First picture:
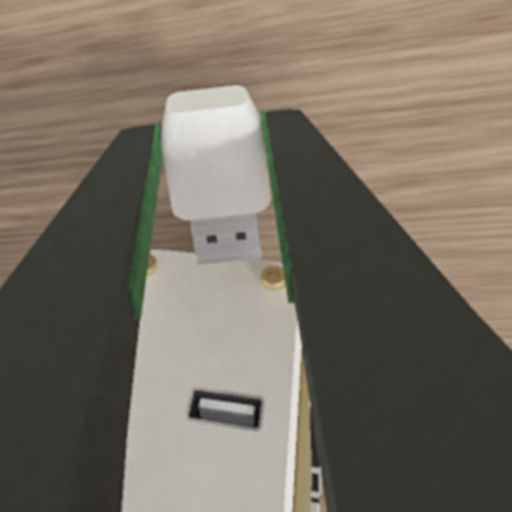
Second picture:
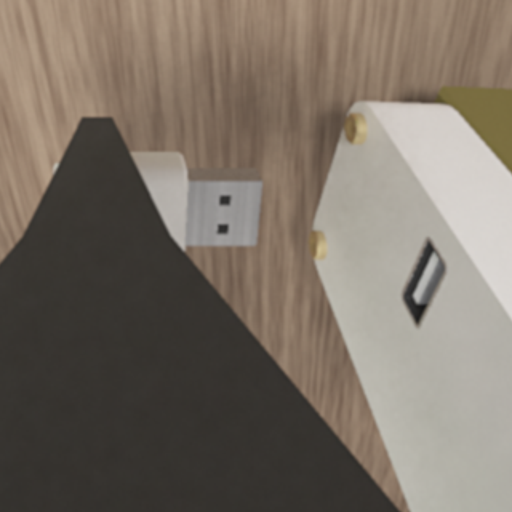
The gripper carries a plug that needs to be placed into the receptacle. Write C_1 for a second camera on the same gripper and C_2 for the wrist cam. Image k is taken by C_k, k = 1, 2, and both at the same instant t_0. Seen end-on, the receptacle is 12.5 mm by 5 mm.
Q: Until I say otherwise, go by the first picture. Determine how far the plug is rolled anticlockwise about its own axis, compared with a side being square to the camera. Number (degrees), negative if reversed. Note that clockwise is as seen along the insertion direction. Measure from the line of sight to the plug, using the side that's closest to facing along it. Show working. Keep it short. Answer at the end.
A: Across its leading end, its midline runs from [197, 256] to [261, 249]
Square to the camera, that would run from [198, 258] to [261, 247]
So it's rolled about 5° clockwise
Answer: -5

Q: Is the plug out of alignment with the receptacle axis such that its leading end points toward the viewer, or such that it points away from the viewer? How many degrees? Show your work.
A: If it were straight, the plug would be seen about 45° from end-on
It's seen about 46° from end-on
Its back end leans 46 - 45 = 1° away from the viewer, so its leading end points toward the viewer
Answer: 1° toward

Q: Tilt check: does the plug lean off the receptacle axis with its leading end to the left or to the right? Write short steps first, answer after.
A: Leading end at [229, 253]
30 mm back along its center line: [208, 113]
If it were straight, that would be at [216, 113]
The difference has a component of 8.2 px to the left
At about 5.88 px/mm, that's 8.2 / 5.88 = 1.4 mm
Its back end leans asin(1.4 / 30) = 3° that way, so its leading end points to the right
Answer: right

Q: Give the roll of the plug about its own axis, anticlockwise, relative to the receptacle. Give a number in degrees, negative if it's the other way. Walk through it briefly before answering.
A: Across its leading end, its midline runs from [197, 256] to [261, 249]
Matched to the receptacle, that would run from [198, 251] to [261, 254]
So it's rolled about 11° anticlockwise
Answer: 11

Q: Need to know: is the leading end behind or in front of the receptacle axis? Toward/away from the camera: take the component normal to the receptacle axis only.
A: behind

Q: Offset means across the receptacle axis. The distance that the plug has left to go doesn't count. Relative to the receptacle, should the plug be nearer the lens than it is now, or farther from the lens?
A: Nearer
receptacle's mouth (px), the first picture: [225, 408]
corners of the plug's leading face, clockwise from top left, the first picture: [198, 247], [260, 240], [262, 259], [197, 265]
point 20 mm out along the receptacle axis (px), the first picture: [216, 323]
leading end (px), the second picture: [256, 206]
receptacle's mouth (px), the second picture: [423, 283]
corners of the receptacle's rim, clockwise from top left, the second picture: [428, 238], [446, 267], [417, 326], [402, 296]
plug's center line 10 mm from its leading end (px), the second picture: [194, 206]
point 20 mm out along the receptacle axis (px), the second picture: [284, 278]
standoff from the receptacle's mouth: 20.8 mm
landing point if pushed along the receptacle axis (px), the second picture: [382, 211]
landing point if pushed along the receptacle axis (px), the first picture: [237, 335]

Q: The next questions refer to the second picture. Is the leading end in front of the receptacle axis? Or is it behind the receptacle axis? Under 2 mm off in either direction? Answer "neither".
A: behind
